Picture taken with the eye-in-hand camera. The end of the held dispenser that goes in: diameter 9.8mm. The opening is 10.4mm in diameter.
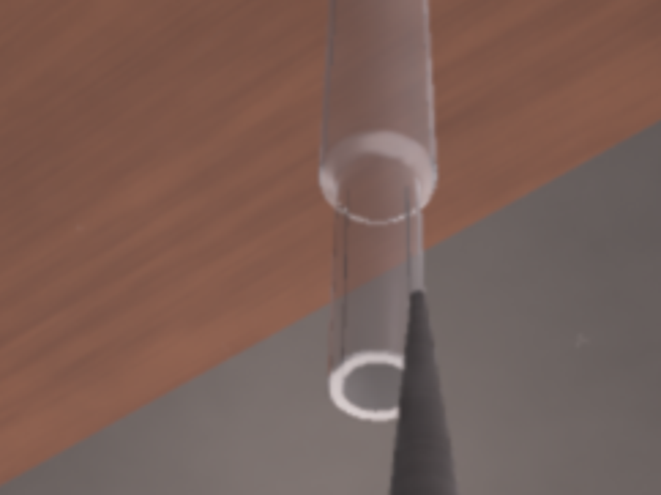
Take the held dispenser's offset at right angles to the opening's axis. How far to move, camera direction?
26.5 mm away from the camera.

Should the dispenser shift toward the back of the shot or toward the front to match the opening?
Toward the back

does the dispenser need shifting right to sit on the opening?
no
